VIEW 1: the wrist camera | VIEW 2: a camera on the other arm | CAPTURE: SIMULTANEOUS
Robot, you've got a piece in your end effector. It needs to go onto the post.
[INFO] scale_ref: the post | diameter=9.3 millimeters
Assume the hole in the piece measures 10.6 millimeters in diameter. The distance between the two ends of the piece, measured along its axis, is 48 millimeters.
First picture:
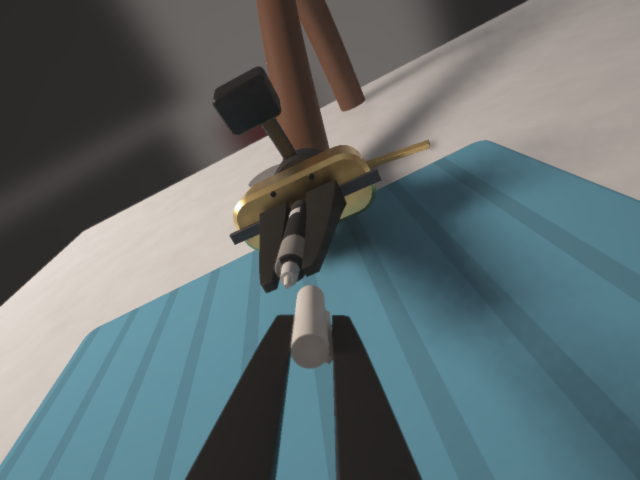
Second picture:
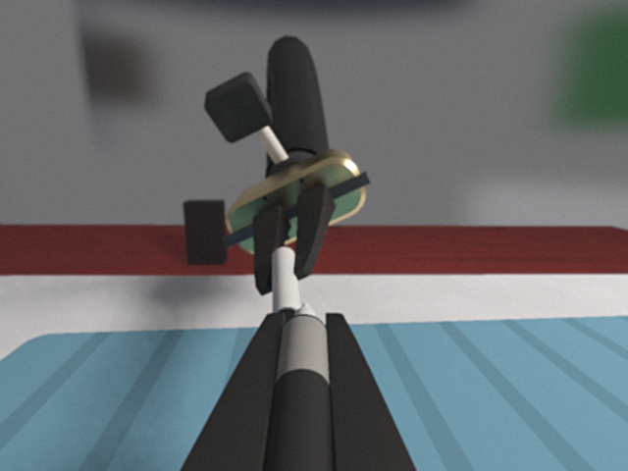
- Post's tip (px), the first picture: [287, 286]
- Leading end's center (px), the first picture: [310, 297]
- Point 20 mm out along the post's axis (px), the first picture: [282, 310]
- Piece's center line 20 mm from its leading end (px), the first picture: [310, 316]
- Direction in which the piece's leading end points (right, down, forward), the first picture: [-0.02, -0.21, 0.98]
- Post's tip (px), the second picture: [305, 305]
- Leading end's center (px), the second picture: [286, 317]
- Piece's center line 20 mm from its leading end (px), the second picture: [285, 288]
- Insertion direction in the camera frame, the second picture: [0.00, 0.38, -0.93]
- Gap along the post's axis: 0.0034 m
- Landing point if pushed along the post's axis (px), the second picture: [286, 321]
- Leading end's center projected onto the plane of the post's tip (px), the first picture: [310, 294]
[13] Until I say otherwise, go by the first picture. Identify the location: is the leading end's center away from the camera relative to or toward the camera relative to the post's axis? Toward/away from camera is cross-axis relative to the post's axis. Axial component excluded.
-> Away
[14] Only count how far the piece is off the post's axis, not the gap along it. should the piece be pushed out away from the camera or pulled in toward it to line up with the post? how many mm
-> pulled in toward the camera, 2.6 mm
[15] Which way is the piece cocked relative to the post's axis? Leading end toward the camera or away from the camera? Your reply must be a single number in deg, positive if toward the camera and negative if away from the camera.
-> -11
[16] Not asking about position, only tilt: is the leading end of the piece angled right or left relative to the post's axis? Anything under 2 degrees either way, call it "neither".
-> neither
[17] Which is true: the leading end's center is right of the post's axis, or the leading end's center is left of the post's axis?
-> Right
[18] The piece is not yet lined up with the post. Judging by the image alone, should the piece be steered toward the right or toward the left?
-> Toward the left
